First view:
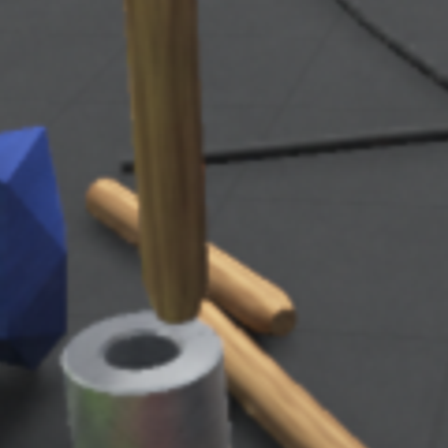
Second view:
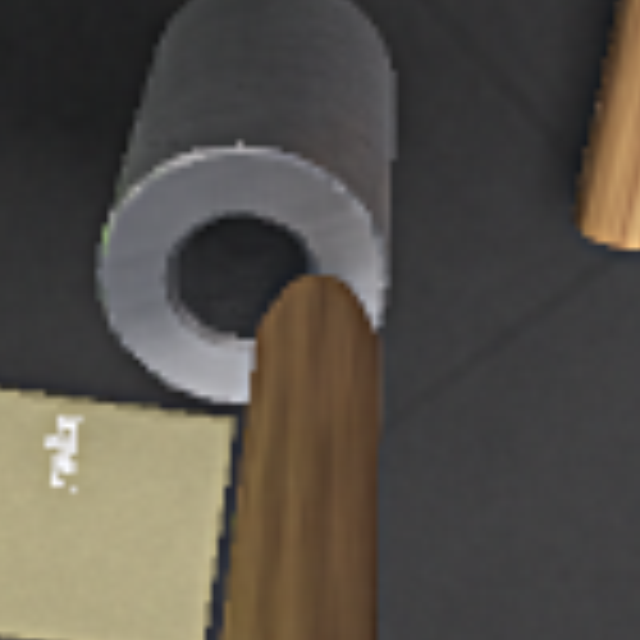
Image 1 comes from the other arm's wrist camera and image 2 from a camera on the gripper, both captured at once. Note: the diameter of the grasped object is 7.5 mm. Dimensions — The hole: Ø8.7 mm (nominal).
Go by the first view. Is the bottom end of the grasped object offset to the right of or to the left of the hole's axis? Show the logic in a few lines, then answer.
Leading end at (178, 313), hole at (141, 348)
Gap along the axis ≈ 2.9 mm
Pushed straight in, it lands at (180, 335)
Its miss has a component of 39.2 px to the right
Scale that way ≈ 8.78 px/mm
Offset = 39.2 / 8.78 = 4.5 mm
=> Right

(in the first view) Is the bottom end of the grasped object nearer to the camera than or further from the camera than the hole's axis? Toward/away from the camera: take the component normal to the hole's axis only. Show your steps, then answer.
The first view: leading end at (178, 313), hole at (141, 348)
The second view: leading end at (319, 309), hole at (242, 282)
Let g be the gap along the axis, d the offset away from the first view's camera, and s the offset to the right in the first view
s ≈ 4.5 mm
In the first view it looks 3.5 mm out along the axis: 0.87 g + 0.49 d - 0.01 s = 3.5
In the second view it looks 0.9 mm out along the axis: 0.46 g - 0.83 d + 0.3 s = 0.9
Solving: g = 2.9 mm, d = 2.1 mm
=> Further

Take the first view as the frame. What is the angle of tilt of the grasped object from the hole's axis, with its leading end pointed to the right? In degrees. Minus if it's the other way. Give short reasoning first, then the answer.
Leading end at (178, 313)
30 mm back along its center line: (164, 66)
If it were straight, that would be at (155, 63)
The difference has a component of 8.1 px to the right
At about 9.51 px/mm, that's 8.1 / 9.51 = 0.9 mm
Its rear end leans asin(0.9 / 30) = 2° that way, so its leading end points to the left
=> -2
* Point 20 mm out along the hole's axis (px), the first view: (125, 186)
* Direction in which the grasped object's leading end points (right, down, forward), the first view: [0.03, 0.89, 0.45]
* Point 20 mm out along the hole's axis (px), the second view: (217, 451)
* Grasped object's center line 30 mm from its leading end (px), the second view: (300, 619)
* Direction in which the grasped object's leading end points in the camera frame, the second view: [0.00, -0.51, 0.86]
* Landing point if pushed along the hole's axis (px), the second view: (321, 287)
